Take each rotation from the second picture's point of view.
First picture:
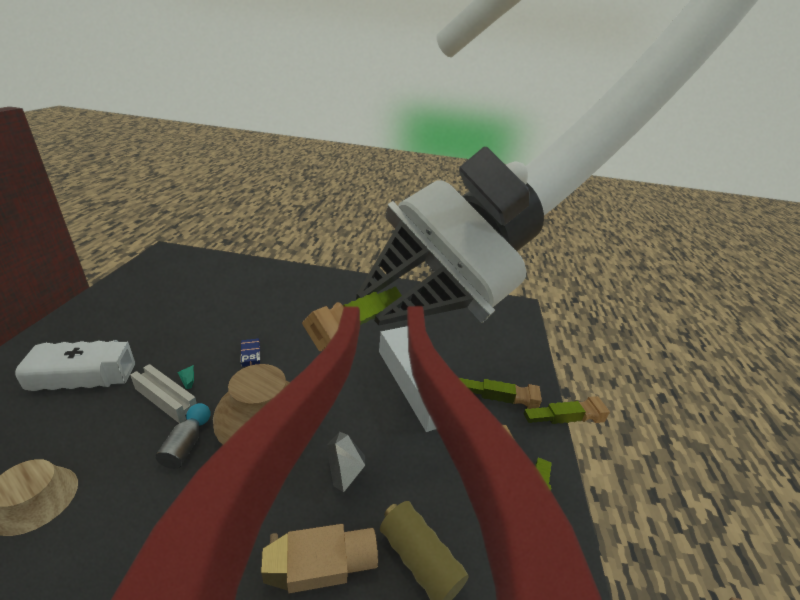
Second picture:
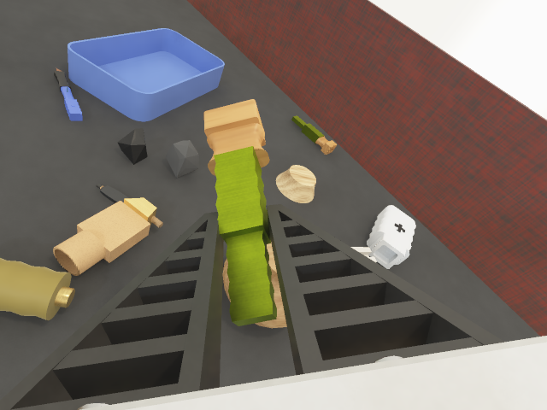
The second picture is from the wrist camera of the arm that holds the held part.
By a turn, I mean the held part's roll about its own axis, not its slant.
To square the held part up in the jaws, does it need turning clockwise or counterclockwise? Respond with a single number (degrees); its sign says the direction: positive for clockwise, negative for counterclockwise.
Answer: 10.0
